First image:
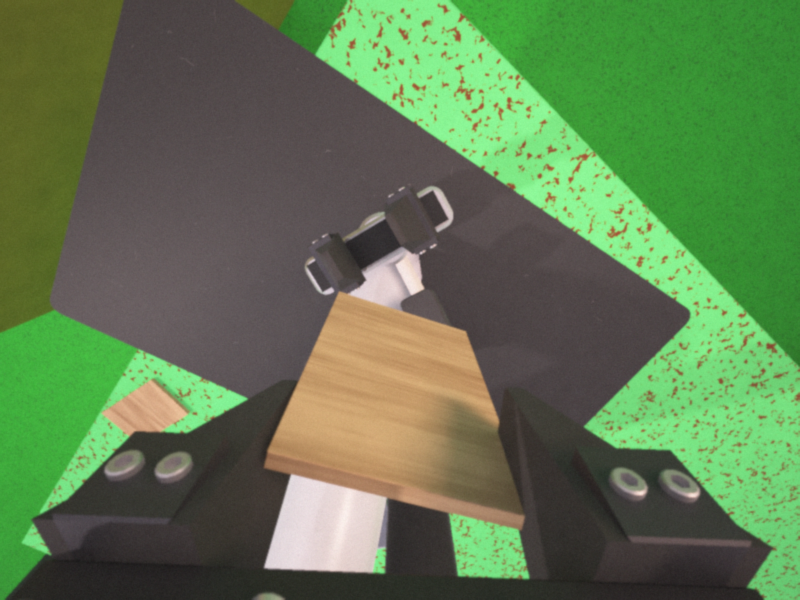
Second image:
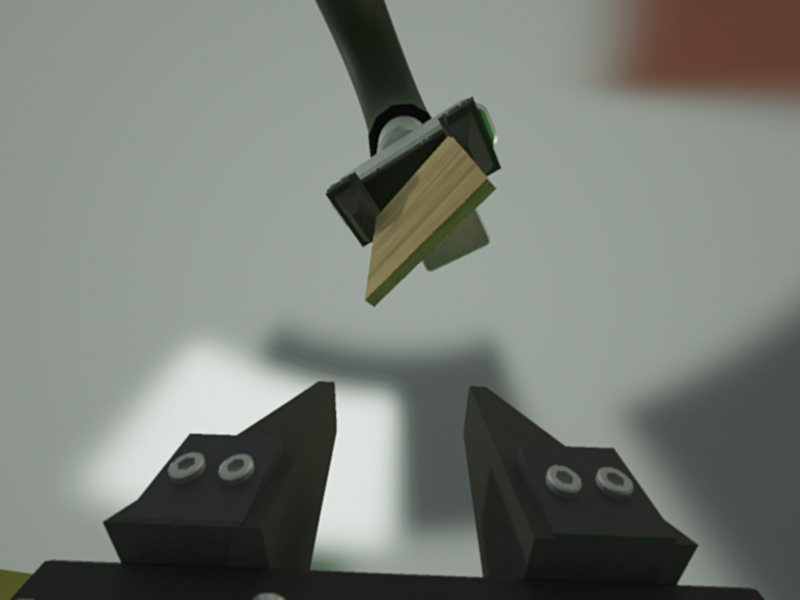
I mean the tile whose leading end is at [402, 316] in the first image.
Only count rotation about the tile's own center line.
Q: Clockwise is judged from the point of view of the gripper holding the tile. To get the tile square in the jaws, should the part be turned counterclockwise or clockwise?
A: counterclockwise
